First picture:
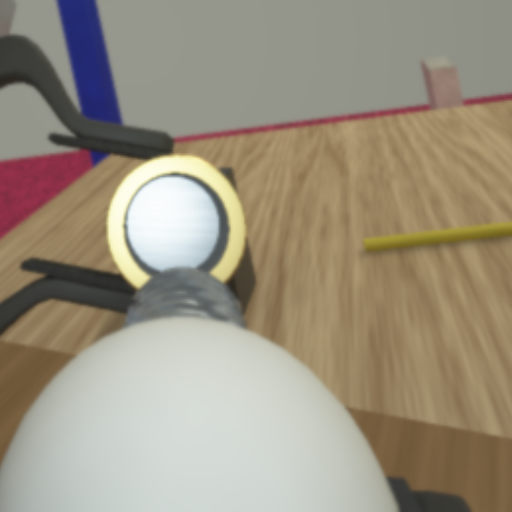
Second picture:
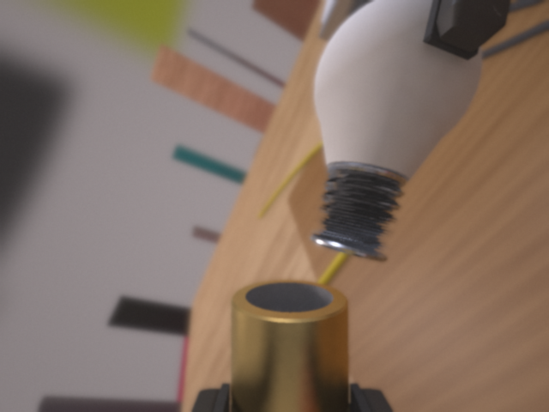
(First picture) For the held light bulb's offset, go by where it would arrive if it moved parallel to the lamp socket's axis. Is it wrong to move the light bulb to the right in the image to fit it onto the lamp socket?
Yes
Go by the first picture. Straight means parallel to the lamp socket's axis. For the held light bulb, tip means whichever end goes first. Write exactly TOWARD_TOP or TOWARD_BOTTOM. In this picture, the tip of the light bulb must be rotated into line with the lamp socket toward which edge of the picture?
TOWARD_BOTTOM
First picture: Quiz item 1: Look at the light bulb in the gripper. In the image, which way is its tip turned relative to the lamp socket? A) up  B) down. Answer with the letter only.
A
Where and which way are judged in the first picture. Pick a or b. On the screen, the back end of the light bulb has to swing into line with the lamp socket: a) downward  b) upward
b
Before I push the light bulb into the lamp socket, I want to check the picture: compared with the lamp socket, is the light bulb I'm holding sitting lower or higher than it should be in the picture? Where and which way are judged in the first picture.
lower
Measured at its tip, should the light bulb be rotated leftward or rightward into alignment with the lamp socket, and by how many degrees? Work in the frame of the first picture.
Leftward, 2°
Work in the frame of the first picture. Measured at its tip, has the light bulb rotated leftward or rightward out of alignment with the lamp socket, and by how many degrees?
Rightward, 2°
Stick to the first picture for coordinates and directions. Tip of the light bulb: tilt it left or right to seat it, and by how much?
Left by 2°
